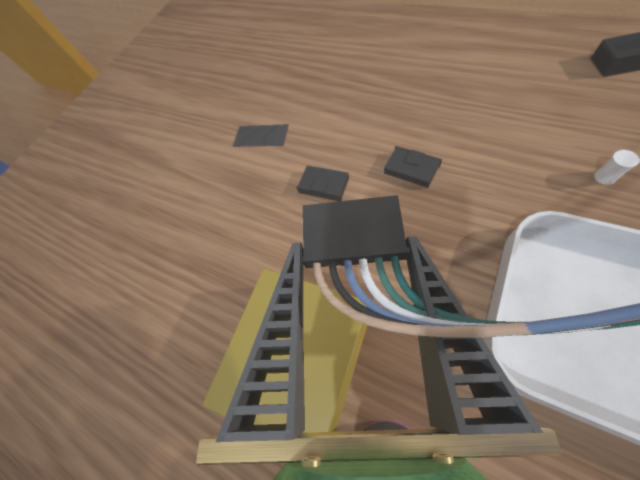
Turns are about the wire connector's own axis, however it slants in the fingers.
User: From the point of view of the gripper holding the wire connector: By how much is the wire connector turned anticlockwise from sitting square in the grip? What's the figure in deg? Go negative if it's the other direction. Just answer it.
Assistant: 4.8
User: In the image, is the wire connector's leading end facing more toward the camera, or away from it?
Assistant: away
